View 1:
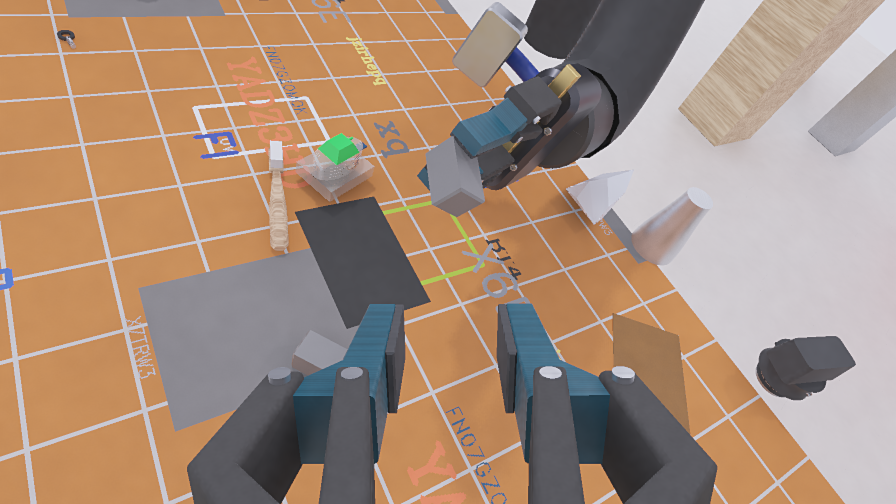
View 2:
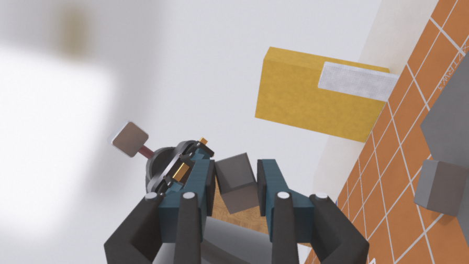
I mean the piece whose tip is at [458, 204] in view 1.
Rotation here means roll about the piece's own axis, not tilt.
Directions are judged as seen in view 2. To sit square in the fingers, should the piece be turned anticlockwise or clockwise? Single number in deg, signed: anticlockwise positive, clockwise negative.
-15
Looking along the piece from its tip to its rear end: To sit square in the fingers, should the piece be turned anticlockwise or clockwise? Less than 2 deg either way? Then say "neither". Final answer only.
Anticlockwise
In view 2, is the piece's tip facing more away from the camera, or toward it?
Away
